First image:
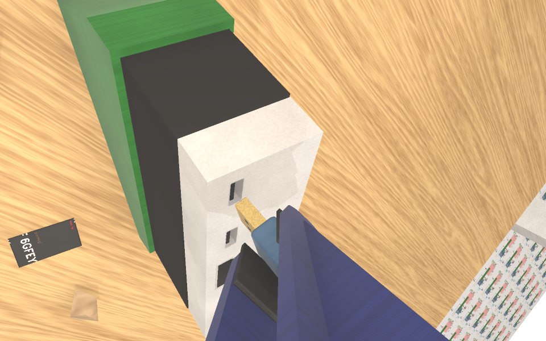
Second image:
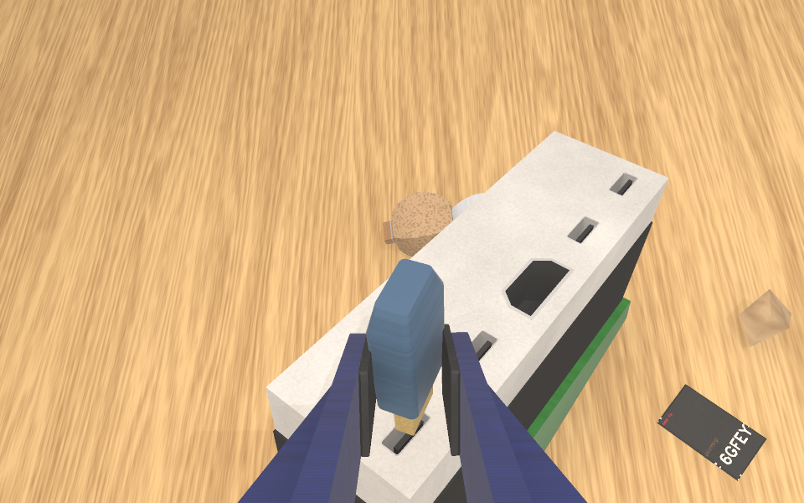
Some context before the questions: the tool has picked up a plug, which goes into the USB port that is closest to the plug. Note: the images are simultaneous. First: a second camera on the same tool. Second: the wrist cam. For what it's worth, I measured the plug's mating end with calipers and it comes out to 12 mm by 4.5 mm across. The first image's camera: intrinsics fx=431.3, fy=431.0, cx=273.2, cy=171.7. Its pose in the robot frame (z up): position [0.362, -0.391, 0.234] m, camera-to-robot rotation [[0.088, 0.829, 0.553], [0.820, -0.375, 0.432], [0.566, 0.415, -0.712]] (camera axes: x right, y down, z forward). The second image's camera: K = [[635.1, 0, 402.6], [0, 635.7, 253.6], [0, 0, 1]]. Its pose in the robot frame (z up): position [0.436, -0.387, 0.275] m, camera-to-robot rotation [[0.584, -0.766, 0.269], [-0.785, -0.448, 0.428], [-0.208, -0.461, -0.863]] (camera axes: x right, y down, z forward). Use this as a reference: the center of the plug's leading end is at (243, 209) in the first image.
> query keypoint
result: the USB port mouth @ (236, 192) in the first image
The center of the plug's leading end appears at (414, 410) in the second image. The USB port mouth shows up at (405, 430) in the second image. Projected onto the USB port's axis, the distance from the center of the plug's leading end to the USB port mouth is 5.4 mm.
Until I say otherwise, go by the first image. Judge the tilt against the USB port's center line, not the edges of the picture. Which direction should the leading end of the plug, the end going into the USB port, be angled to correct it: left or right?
right

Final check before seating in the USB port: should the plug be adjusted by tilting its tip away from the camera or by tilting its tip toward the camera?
It should be adjusted by tilting its tip 2° toward the camera.

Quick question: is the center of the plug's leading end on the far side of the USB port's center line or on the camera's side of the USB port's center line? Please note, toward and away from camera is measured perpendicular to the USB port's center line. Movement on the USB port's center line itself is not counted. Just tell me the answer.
far side

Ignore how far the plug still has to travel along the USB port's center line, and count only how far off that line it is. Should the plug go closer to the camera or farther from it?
Closer

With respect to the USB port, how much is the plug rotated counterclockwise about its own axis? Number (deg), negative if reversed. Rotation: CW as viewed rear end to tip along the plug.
15

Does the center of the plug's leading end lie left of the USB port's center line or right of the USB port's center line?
left

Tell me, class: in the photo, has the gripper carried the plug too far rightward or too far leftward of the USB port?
It has carried it too far leftward.

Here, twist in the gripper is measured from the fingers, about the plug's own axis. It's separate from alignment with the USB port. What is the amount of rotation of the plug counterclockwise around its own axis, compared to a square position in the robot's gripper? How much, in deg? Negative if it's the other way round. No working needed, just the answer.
-23
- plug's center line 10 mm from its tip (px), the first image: (261, 230)
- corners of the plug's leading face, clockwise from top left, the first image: (234, 204), (245, 196), (251, 213), (241, 221)
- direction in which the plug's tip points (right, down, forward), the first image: [-0.61, -0.63, 0.48]
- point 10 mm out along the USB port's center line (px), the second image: (407, 406)
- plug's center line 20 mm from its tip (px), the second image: (410, 359)
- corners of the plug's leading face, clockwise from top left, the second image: (415, 386), (433, 392), (413, 436), (395, 429)
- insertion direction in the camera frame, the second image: [-0.02, 0.71, 0.70]
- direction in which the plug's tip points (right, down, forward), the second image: [0.06, 0.70, 0.71]
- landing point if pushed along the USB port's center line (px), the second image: (413, 423)
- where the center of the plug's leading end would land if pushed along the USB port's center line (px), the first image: (234, 197)
